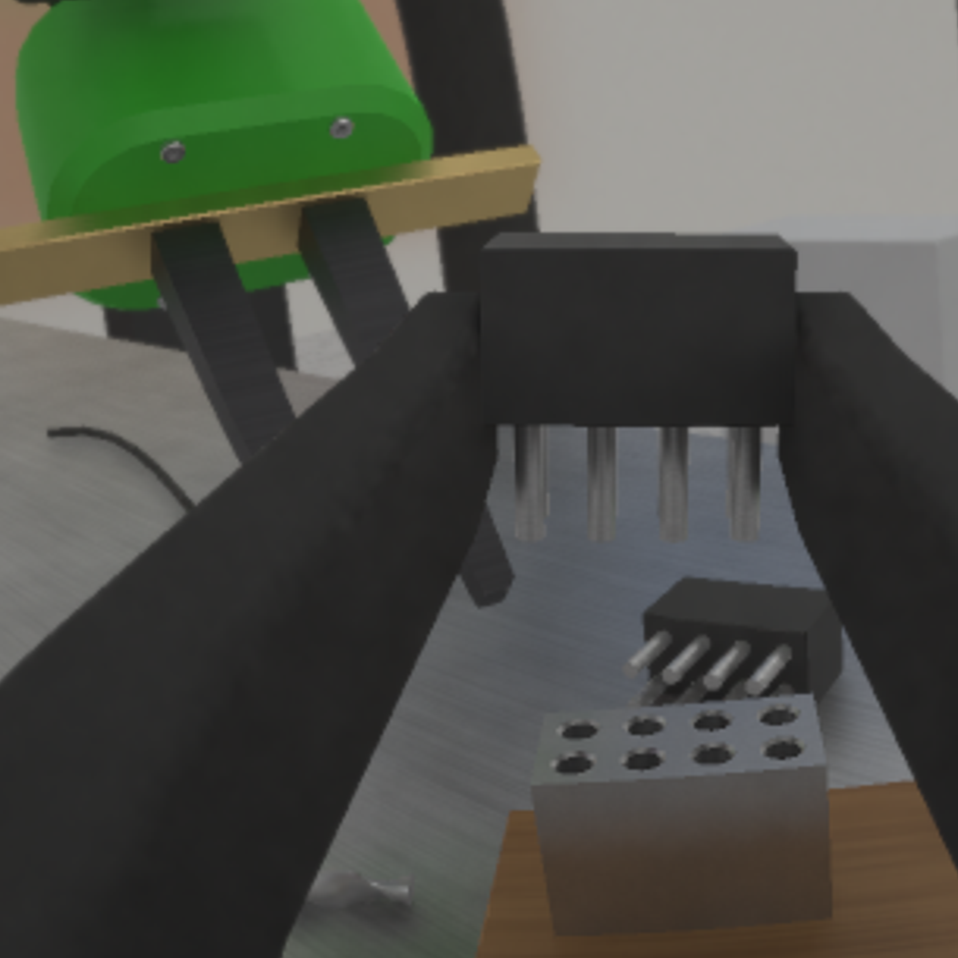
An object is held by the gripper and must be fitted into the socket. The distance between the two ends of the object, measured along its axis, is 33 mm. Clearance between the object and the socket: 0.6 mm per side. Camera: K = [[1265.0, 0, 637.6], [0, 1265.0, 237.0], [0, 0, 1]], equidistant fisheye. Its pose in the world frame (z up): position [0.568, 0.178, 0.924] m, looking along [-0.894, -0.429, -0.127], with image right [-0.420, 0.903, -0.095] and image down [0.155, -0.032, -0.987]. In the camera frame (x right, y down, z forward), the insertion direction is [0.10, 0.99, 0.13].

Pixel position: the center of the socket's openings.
(678, 739)
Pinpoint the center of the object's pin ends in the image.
(637, 526)
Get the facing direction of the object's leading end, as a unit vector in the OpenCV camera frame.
[0.00, 1.00, 0.10]
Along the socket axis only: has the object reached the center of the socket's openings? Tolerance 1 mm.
No
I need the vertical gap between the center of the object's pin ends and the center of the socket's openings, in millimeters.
25 mm
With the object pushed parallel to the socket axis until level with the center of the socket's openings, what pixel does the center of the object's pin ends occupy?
(657, 718)
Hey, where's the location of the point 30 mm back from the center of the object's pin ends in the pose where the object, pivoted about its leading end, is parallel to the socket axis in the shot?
(611, 269)
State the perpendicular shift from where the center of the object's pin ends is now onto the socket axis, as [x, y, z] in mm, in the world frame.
[3.9, 4.4, 0.0]
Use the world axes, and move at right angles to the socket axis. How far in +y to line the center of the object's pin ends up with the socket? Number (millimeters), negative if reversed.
4
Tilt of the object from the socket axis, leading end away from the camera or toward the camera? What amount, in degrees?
Toward, 1 degree
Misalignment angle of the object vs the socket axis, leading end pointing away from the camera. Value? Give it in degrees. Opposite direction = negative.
-1
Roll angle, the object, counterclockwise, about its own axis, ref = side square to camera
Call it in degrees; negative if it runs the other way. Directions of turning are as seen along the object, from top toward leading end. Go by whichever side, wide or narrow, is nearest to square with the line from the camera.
0
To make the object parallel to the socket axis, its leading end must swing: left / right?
Right
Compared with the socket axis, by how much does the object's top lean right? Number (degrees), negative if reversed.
6
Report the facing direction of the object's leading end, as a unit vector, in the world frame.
[0.07, -0.08, -0.99]
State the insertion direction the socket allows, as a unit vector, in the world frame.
[0.00, 0.00, -1.00]
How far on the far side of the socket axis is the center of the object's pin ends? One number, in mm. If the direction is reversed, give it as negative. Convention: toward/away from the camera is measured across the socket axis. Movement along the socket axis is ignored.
5
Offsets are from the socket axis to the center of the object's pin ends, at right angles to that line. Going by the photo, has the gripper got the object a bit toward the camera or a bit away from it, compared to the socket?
A bit away from the camera, 5 mm.
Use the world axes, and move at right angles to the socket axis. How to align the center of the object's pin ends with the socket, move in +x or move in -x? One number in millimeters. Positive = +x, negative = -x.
4
